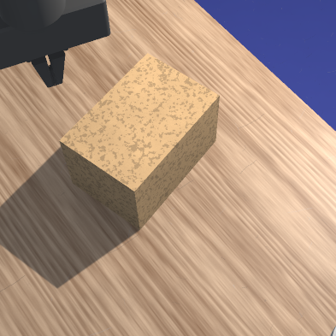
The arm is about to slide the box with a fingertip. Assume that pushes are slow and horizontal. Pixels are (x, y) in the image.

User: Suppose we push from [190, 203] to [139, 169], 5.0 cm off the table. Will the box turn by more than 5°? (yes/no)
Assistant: yes
